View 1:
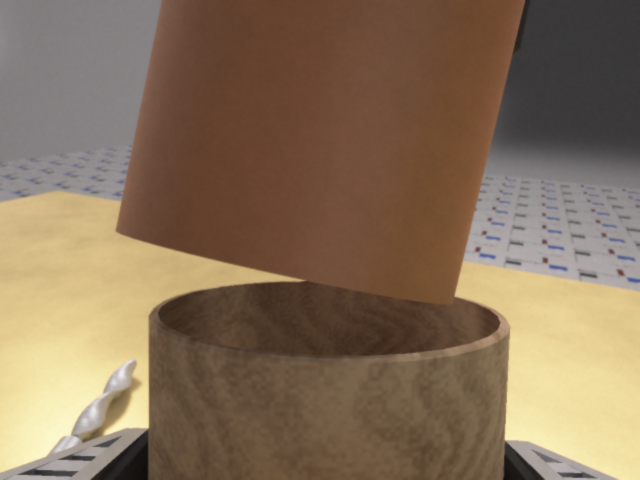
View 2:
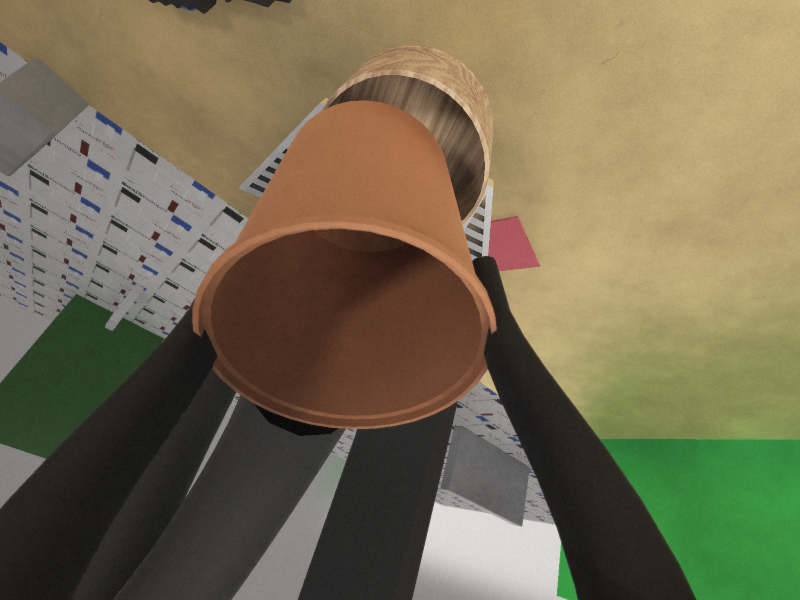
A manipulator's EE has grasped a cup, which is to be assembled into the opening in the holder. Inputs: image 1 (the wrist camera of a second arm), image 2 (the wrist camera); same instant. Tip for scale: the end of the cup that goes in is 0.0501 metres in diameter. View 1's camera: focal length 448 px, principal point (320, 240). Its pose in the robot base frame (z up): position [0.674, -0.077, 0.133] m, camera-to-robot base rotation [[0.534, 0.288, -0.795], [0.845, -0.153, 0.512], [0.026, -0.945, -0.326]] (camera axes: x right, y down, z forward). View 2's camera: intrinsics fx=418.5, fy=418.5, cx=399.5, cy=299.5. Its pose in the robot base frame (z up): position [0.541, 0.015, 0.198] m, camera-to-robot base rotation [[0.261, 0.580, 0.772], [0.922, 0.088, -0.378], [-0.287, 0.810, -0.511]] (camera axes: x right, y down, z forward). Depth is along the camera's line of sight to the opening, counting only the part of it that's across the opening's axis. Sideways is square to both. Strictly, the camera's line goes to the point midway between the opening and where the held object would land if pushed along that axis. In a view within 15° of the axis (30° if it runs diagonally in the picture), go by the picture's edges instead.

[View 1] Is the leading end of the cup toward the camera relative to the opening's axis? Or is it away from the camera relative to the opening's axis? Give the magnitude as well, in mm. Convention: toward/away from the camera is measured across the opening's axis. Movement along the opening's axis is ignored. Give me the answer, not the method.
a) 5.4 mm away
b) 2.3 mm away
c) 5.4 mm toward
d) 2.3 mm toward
c

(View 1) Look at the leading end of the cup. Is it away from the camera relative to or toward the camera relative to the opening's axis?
toward
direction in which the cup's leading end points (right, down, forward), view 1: [-0.21, 0.98, -0.02]
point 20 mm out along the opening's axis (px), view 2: (382, 200)
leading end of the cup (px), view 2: (367, 186)
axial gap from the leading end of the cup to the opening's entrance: 7.3 mm

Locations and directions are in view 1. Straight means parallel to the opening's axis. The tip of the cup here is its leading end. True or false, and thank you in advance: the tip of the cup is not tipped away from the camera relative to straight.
True

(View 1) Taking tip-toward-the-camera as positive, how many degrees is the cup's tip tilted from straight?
4.4 degrees
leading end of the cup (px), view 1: (288, 264)
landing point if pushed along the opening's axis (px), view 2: (373, 175)

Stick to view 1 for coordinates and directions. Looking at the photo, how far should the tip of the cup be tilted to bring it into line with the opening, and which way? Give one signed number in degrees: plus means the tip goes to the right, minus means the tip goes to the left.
11.2°
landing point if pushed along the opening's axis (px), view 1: (287, 311)
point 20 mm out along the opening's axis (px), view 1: (330, 186)
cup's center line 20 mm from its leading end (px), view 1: (315, 139)
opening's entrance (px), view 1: (328, 305)
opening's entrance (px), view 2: (397, 169)
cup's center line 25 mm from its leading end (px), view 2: (361, 230)
